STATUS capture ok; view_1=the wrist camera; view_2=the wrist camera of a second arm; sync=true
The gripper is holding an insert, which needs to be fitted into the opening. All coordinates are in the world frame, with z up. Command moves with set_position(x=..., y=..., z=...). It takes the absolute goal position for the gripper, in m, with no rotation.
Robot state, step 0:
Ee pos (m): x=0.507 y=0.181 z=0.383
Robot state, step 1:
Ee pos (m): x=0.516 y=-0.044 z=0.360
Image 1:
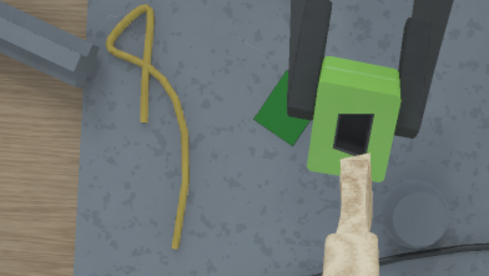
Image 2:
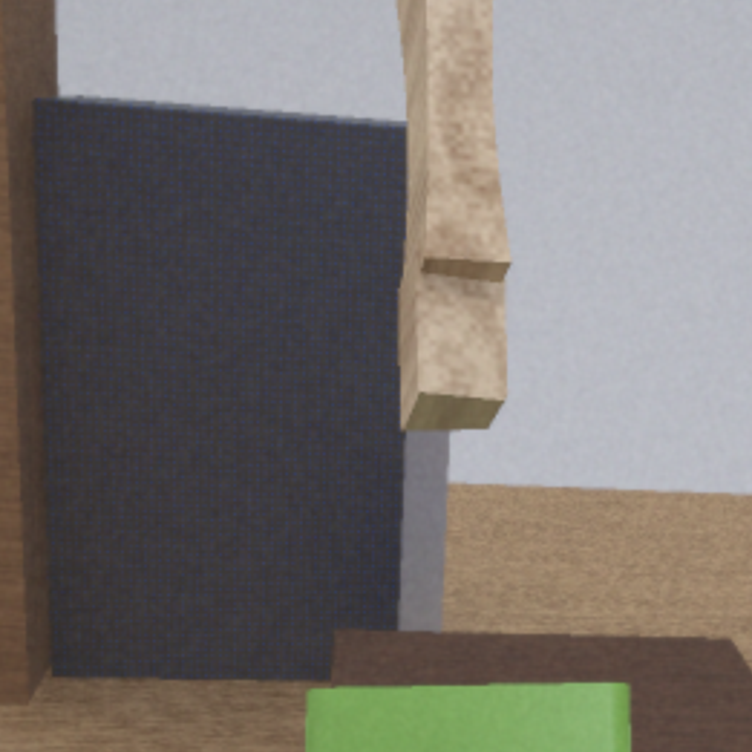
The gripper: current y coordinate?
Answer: -0.044 m
